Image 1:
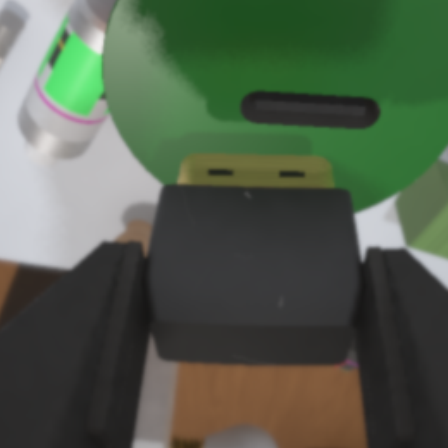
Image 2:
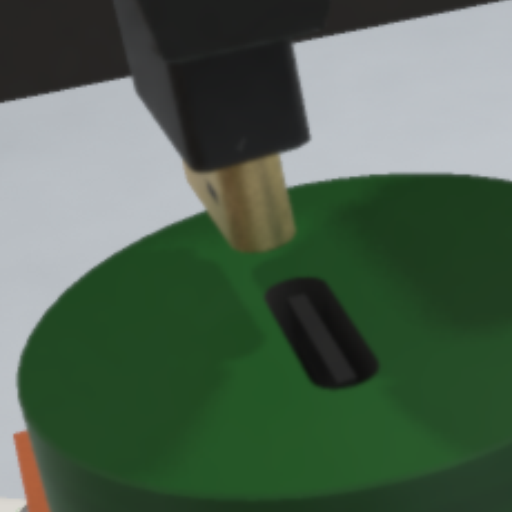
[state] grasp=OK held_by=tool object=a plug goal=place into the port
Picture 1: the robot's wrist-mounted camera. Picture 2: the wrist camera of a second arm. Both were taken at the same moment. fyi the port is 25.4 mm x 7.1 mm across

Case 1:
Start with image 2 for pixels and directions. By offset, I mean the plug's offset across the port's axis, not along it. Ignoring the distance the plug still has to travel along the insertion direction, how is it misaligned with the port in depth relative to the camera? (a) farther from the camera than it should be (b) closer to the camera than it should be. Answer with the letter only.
a
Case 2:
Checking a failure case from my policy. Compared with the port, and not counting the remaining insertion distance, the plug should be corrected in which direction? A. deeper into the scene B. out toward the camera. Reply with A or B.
B
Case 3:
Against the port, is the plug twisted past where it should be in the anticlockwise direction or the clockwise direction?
anticlockwise
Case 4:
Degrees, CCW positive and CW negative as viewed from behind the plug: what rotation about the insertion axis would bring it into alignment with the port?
-2°
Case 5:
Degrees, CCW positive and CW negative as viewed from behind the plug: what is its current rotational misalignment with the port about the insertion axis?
2°
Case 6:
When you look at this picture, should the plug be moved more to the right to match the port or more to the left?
right
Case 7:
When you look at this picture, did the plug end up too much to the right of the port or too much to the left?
left
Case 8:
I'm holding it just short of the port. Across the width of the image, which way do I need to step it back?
To the right.
